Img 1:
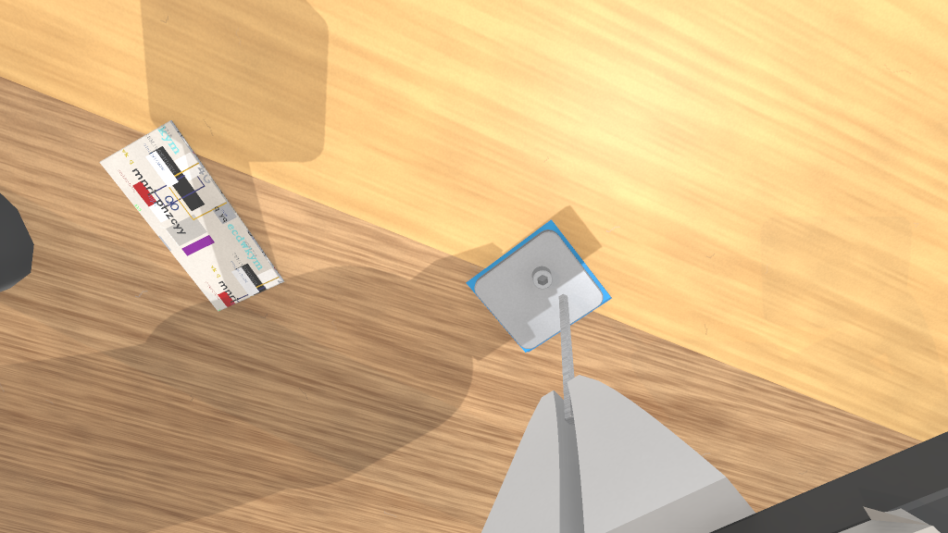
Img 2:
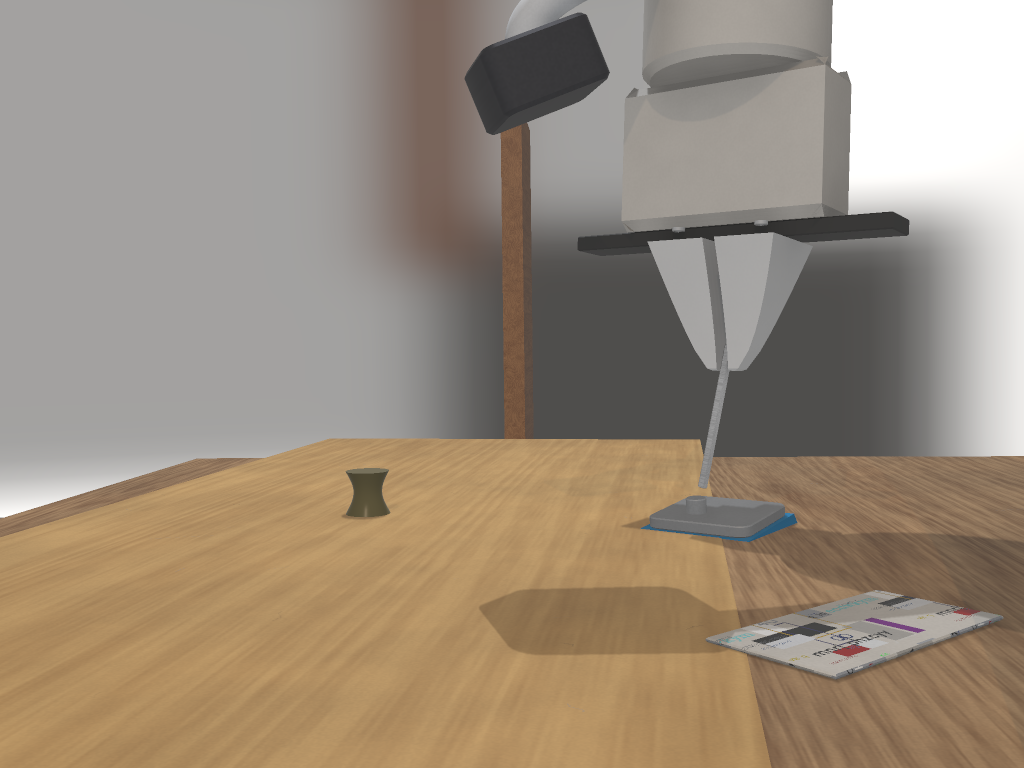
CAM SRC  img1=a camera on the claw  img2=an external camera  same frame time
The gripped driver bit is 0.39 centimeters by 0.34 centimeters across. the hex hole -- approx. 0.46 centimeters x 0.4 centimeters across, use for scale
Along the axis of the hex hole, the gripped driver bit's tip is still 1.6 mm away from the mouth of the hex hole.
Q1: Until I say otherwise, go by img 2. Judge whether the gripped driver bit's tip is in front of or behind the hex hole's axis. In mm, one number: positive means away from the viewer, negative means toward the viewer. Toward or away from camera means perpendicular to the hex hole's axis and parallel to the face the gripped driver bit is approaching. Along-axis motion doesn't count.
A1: 10.1

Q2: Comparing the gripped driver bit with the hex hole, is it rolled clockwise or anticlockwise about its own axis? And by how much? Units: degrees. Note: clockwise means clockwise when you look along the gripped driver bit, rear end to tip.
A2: 0°

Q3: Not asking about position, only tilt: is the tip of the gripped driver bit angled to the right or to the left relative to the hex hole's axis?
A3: Left

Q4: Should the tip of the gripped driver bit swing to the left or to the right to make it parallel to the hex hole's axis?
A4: Right

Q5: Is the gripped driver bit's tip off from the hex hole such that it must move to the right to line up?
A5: No

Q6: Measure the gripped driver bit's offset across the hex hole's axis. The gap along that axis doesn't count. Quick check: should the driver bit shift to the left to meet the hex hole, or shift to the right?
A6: It should shift to the left.
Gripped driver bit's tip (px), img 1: [563, 297]
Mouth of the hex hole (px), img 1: [542, 280]
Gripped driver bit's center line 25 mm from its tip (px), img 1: [566, 340]
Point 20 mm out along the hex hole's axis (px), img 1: [547, 300]
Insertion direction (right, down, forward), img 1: [0.09, -0.31, 0.95]
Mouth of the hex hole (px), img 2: [695, 497]
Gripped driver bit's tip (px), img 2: [702, 487]
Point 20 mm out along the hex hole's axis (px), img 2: [693, 446]
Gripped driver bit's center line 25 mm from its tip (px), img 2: [714, 425]
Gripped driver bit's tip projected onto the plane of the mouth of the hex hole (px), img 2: [702, 491]
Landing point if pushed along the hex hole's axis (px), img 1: [562, 296]

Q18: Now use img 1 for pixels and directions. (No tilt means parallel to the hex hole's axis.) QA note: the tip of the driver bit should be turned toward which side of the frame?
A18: Left

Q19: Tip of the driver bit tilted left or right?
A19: Right

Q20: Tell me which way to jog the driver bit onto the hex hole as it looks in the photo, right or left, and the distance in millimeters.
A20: Left, 5.8 millimeters

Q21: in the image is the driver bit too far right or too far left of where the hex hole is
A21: too far right
